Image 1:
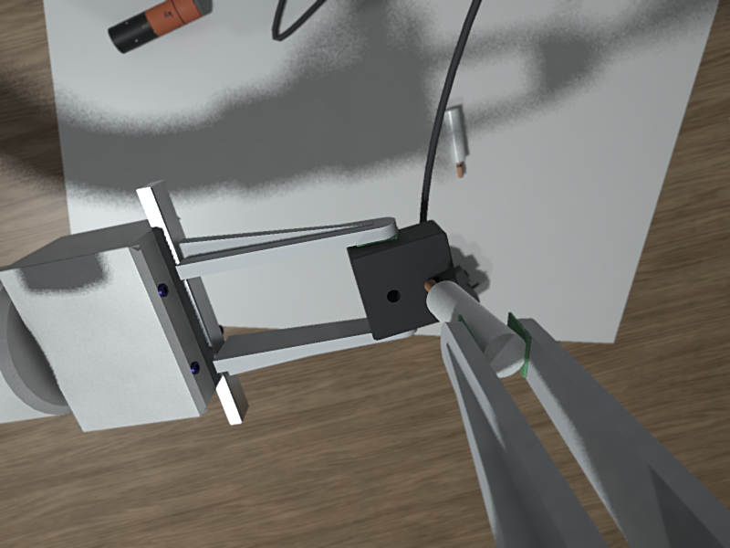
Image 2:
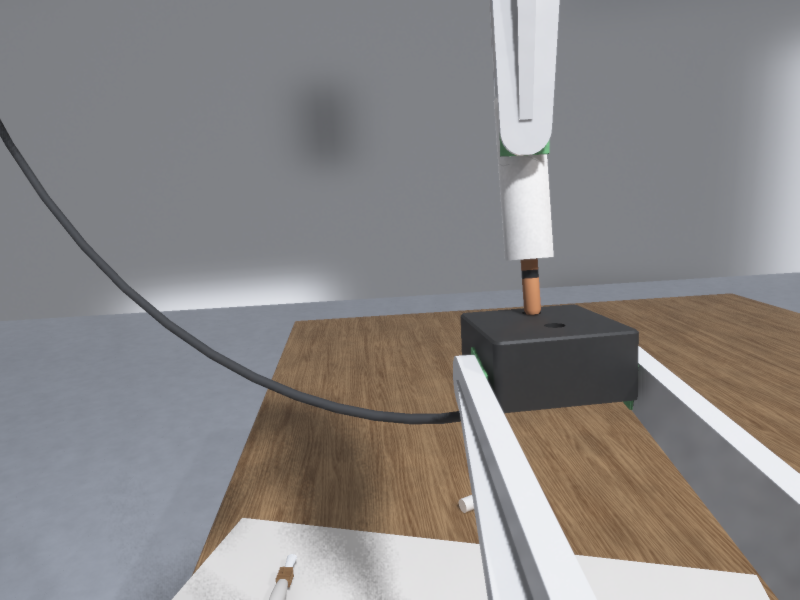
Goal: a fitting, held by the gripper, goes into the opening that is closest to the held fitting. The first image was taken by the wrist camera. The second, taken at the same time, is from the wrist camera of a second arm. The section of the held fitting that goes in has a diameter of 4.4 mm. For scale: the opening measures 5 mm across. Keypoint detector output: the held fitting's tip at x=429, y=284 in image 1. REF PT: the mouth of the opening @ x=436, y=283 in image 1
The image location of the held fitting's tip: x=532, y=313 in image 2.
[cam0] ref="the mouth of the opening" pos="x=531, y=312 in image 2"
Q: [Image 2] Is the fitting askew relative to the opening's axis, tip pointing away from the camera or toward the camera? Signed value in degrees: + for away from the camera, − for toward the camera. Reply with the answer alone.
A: -6
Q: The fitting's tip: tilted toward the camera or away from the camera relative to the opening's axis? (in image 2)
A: Toward
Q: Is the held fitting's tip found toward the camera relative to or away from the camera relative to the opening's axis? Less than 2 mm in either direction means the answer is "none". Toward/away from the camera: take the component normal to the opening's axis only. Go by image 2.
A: Toward
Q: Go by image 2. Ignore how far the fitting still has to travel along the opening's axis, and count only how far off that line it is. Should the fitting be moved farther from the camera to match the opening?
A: Yes
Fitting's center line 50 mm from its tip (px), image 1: x=494, y=346
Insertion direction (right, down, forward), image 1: [-0.12, -0.36, 0.93]
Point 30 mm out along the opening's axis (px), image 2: x=529, y=198
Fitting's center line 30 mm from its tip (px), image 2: x=524, y=198
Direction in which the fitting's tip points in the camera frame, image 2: [0.08, 1.00, 0.06]
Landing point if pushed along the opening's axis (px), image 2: x=532, y=315
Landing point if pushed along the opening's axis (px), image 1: x=429, y=283
